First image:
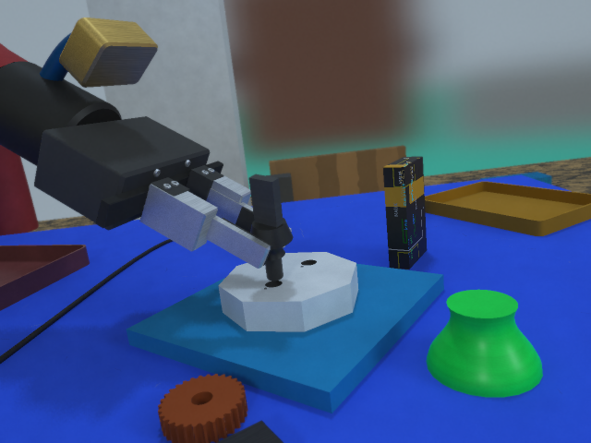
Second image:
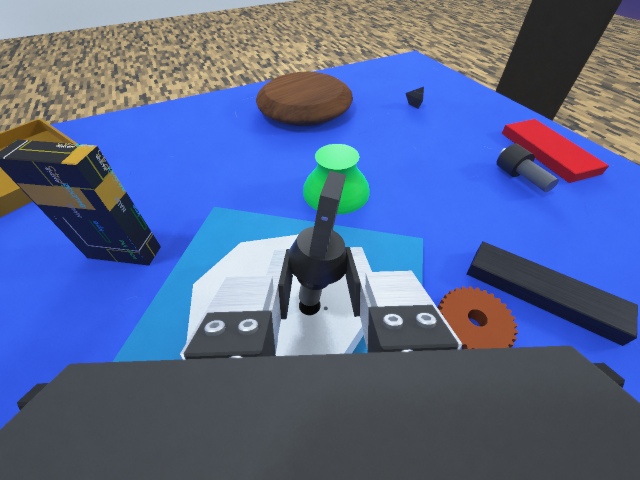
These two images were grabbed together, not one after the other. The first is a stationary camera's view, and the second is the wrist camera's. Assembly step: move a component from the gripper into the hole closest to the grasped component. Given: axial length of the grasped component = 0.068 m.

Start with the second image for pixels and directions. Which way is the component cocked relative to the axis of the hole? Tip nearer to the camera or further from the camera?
nearer

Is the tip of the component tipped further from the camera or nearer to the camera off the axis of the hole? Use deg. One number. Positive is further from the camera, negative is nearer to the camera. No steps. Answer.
-5

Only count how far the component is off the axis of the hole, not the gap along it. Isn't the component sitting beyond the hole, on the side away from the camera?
Yes

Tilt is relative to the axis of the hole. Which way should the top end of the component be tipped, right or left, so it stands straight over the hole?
It should be tipped left.

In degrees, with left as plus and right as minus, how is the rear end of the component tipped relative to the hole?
-10°
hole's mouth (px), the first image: [273, 283]
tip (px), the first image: [275, 276]
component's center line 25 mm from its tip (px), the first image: [271, 242]
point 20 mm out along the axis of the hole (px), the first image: [269, 254]
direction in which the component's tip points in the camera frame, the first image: [0.08, 0.90, 0.44]
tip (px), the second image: [309, 297]
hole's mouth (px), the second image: [309, 305]
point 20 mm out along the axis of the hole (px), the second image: [307, 284]
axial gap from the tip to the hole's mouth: 5.1 mm
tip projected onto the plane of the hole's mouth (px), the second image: [309, 302]
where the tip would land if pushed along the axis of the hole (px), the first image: [276, 284]

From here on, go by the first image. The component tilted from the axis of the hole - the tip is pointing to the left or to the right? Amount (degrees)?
left, 1°
